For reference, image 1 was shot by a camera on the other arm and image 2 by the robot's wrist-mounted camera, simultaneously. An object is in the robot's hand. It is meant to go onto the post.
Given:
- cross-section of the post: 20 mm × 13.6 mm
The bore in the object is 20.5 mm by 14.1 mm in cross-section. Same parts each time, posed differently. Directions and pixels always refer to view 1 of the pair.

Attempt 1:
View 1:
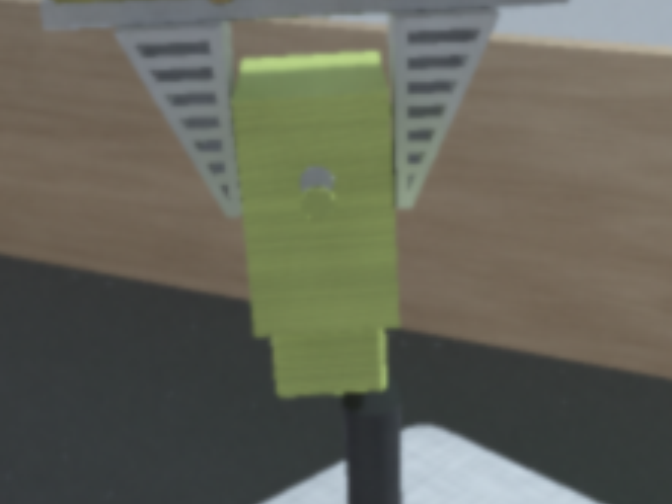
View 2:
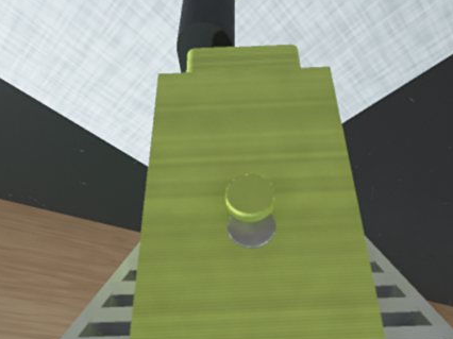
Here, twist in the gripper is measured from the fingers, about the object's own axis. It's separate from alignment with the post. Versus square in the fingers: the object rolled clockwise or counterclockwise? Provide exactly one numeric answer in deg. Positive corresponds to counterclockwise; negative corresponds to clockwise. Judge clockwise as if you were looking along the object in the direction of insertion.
0
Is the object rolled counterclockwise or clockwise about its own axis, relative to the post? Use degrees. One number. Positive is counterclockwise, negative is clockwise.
0
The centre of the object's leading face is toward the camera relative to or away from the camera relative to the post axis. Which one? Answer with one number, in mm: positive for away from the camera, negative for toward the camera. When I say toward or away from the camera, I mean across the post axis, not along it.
8.8
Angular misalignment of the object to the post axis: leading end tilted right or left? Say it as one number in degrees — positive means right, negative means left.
1
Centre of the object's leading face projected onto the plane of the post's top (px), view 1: (331, 378)
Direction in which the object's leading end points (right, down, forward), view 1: [0.05, 0.90, 0.44]

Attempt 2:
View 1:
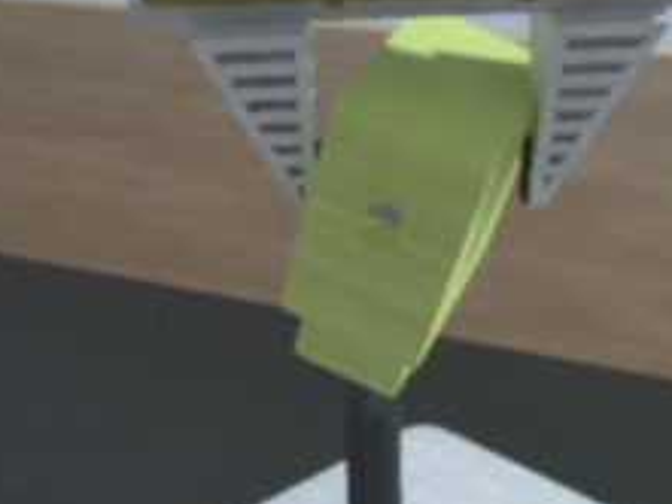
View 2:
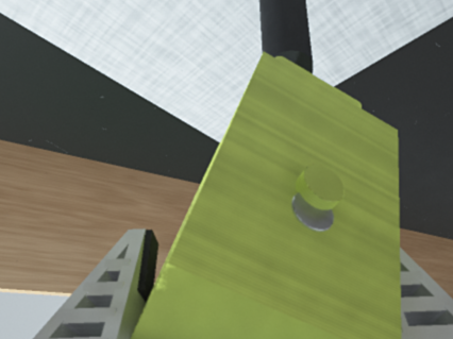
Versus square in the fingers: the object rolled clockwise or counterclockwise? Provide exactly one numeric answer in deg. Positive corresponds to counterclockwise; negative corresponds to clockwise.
-25
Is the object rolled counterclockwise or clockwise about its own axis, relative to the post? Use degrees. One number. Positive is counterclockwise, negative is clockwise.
-23
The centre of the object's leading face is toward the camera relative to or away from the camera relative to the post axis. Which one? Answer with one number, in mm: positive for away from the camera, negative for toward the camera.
2.3
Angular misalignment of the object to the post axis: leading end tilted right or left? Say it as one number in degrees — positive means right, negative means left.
-15
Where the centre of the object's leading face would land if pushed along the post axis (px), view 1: (369, 389)
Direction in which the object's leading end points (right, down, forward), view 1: [-0.24, 0.65, 0.72]

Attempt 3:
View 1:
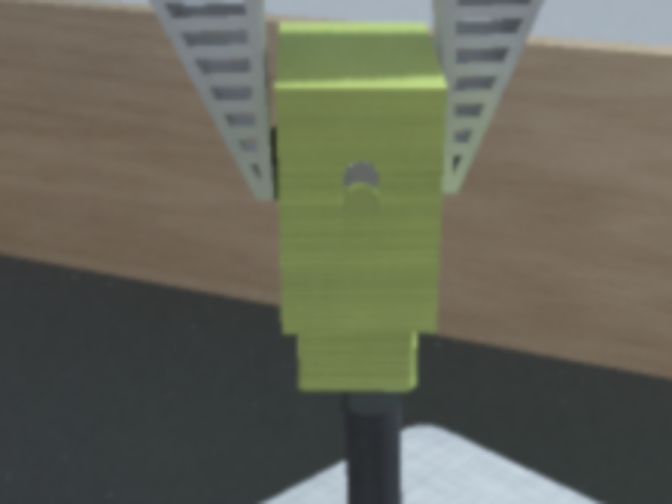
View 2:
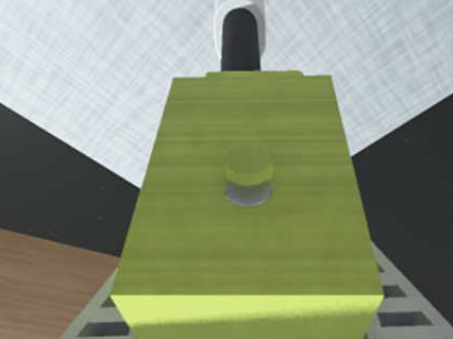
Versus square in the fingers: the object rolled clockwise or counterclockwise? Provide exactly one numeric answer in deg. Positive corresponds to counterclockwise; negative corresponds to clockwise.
0
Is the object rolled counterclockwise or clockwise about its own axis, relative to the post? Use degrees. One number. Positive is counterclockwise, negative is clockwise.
0
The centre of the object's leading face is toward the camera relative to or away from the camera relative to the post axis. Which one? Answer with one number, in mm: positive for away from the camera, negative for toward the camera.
-3.7
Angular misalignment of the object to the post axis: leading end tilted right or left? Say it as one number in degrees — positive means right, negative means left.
-2
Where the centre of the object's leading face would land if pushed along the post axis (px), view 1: (356, 402)
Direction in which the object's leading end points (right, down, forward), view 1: [-0.01, 0.85, 0.53]

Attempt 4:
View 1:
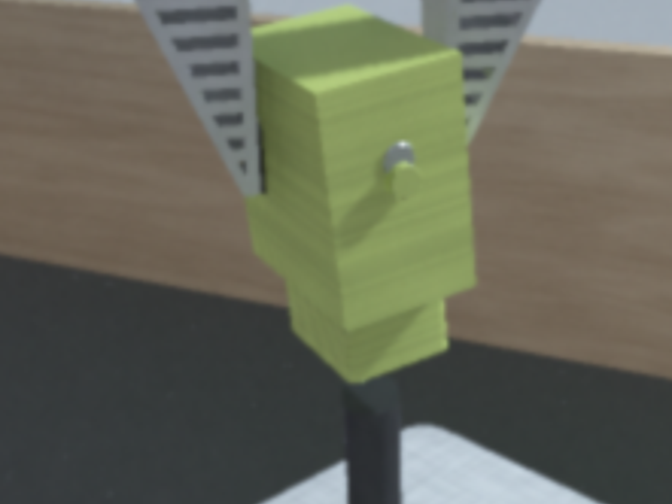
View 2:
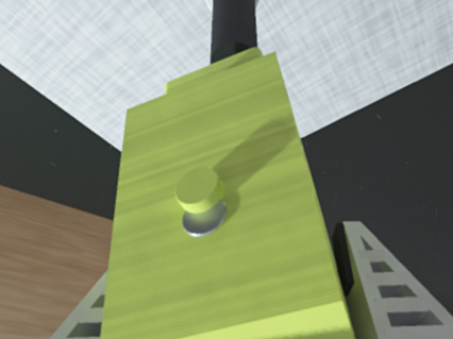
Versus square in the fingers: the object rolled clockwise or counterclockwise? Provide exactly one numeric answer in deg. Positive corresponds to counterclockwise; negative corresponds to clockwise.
17
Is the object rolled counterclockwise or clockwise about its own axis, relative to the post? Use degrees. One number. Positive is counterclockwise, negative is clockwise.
26
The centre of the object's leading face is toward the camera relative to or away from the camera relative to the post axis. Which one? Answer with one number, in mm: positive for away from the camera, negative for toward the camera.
2.8
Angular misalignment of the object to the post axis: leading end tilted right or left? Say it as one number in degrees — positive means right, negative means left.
4
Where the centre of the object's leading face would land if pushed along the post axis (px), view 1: (369, 388)
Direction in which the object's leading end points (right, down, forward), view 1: [0.10, 0.82, 0.56]
